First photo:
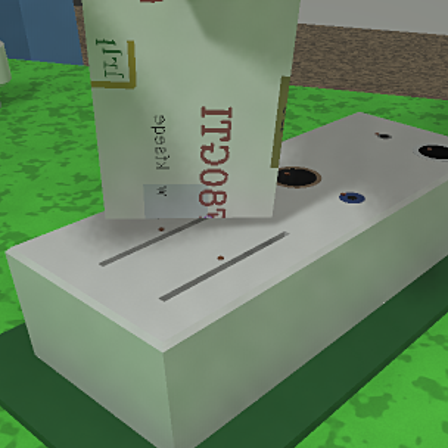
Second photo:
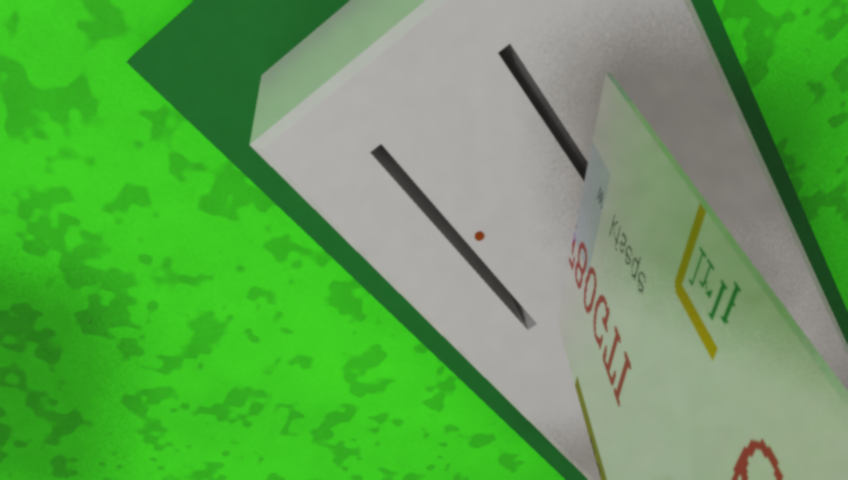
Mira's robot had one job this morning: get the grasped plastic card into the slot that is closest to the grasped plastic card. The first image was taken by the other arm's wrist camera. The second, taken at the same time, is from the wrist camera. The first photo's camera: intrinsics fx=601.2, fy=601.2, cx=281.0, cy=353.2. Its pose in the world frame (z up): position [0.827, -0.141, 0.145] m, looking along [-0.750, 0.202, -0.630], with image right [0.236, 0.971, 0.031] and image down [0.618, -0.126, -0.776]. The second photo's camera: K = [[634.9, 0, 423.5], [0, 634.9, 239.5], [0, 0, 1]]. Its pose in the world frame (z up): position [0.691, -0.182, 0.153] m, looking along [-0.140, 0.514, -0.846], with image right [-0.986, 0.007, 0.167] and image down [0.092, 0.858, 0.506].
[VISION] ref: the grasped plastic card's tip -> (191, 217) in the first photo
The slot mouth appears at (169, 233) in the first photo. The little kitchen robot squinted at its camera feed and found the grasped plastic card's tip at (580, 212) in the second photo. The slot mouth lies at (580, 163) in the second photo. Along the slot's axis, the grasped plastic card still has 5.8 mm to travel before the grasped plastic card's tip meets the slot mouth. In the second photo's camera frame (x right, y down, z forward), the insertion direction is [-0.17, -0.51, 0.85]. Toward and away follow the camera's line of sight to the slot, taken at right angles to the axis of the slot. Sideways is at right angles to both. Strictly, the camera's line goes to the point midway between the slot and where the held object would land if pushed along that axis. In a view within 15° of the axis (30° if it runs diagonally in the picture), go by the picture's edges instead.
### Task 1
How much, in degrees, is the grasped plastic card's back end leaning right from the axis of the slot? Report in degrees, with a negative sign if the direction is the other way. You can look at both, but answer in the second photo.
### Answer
-9
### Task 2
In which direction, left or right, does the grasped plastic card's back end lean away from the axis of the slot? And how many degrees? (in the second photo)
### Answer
Left, 9°
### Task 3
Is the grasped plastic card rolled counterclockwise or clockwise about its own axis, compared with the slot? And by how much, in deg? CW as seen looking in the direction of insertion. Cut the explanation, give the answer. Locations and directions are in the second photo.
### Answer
Clockwise, 38°
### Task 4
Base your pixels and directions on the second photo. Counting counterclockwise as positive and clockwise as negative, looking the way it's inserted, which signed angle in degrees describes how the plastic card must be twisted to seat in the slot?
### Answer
38°
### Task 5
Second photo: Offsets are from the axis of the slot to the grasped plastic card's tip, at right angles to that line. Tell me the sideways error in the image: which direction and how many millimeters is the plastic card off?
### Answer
Left, 5.8 mm
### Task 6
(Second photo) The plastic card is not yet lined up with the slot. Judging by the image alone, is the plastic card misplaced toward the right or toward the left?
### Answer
Toward the left
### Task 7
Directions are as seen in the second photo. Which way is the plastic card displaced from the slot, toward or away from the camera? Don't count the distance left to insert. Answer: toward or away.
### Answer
away
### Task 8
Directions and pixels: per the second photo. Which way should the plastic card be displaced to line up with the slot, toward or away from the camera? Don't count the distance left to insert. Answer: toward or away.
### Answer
toward
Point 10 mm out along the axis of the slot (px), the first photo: (166, 205)
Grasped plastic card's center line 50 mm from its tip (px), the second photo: (667, 424)
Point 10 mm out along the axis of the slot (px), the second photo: (601, 185)
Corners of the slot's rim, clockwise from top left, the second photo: (497, 52), (510, 43), (645, 251), (635, 258)
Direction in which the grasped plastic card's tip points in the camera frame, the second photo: [-0.01, -0.56, 0.83]
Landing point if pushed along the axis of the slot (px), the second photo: (569, 198)
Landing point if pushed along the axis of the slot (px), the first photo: (192, 233)
